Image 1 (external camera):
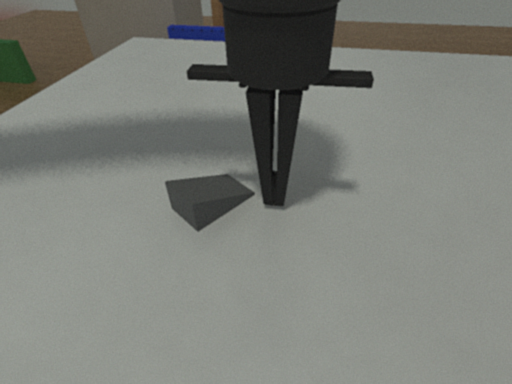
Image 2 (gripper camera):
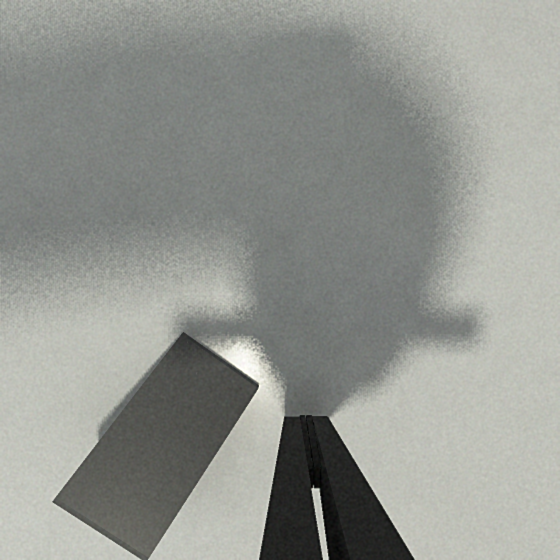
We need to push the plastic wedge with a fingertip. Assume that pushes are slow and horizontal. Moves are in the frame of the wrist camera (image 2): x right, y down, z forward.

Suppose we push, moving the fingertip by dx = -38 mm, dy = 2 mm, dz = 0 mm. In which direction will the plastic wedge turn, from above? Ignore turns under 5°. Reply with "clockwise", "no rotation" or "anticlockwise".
anticlockwise

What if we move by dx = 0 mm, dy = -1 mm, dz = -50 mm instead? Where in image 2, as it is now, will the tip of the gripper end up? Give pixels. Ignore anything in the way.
(321, 504)

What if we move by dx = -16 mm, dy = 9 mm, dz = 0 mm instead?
(264, 445)
